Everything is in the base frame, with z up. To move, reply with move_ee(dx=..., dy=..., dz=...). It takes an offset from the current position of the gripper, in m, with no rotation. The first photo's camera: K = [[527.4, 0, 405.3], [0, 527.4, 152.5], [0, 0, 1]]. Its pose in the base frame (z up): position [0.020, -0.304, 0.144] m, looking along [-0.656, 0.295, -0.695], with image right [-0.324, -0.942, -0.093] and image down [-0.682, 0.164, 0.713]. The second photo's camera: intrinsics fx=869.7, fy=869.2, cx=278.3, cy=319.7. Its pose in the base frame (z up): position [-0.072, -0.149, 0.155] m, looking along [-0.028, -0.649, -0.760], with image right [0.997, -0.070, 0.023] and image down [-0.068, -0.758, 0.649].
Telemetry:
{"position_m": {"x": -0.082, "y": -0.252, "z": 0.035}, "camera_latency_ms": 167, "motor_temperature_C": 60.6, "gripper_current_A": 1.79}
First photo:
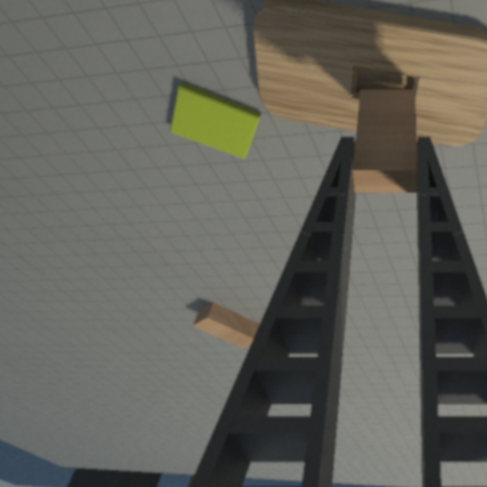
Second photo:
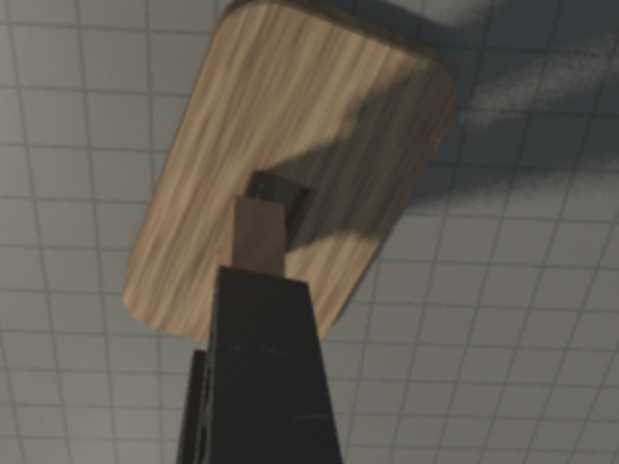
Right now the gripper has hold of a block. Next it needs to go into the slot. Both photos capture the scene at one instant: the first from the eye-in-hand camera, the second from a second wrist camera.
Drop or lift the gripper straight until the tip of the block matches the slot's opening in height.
move_ee(dx=0.000, dy=0.000, dz=-0.003)
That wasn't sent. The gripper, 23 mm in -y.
move_ee(dx=0.000, dy=-0.023, dz=0.000)
